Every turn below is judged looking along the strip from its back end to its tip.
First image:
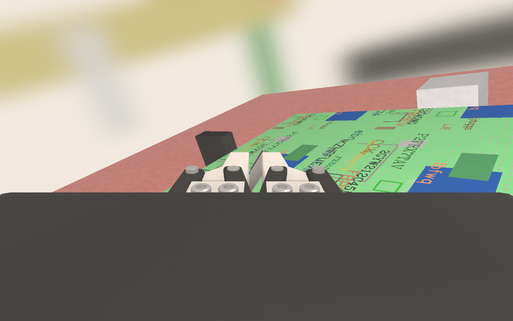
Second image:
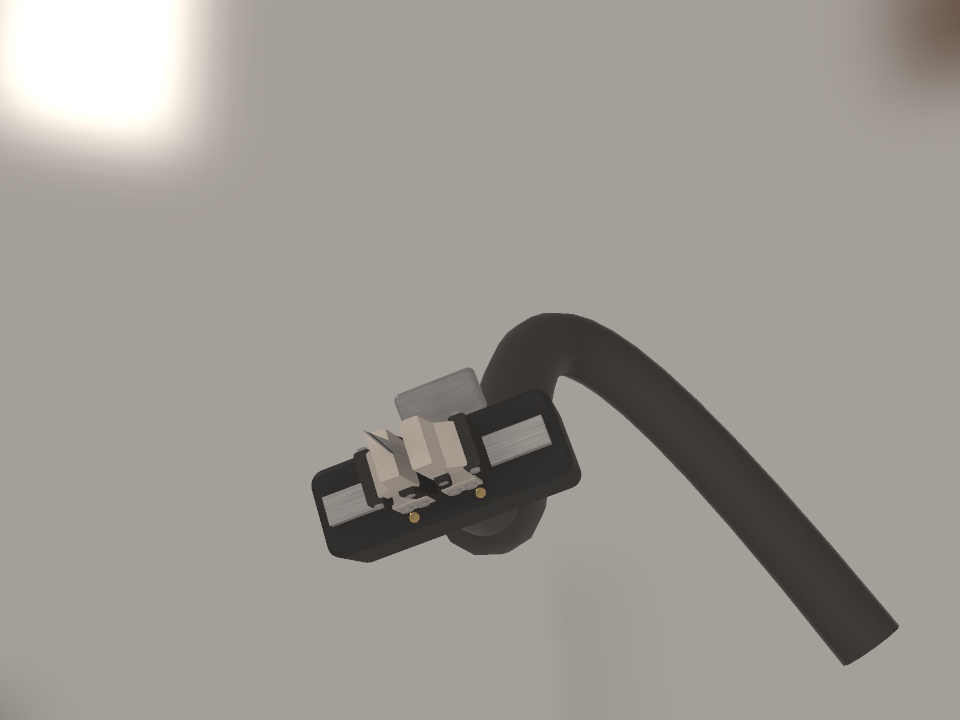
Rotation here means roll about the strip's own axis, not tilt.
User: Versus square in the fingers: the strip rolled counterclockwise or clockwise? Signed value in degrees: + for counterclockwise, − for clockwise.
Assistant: -31

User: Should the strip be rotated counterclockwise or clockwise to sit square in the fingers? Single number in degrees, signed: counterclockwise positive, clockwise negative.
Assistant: 31
